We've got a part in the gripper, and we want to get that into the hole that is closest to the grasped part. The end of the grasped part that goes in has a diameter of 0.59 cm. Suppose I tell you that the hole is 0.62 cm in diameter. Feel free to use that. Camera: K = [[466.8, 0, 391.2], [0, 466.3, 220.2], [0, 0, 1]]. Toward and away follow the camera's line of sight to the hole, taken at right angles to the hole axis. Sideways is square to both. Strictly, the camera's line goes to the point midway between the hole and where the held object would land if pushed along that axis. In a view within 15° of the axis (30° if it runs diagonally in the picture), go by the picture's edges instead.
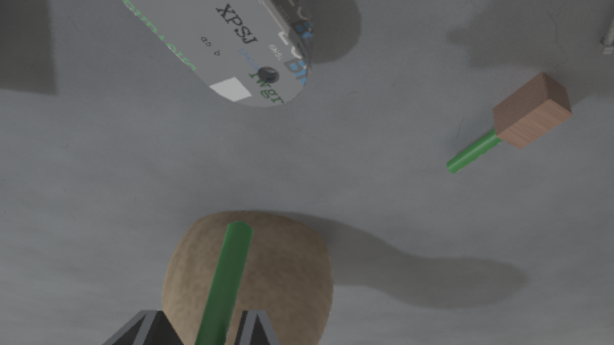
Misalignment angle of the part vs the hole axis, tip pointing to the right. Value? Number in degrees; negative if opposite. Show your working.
Tip at (241, 224)
20 mm back along its center line: (220, 306)
If it were straight, that would be at (226, 306)
The difference has a component of 6.8 px to the left
At about 4.94 px/mm, that's 6.8 / 4.94 = 1.4 mm
Its back end leans asin(1.4 / 20) = 4° that way, so its tip points to the right
=> 4
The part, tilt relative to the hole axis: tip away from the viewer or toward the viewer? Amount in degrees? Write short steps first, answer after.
If it were straight, the part would be seen about 63° from end-on
It's seen about 64° from end-on
Its back end leans 64 - 63 = 1° away from the viewer, so its tip points toward the viewer
=> 1° toward
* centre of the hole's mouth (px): (268, 75)
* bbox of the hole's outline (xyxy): [257, 67, 279, 83]
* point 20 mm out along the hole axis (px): (258, 129)
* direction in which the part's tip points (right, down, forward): [0.07, -0.87, 0.49]
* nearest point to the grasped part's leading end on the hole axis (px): (241, 224)
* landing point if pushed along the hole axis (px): (268, 75)
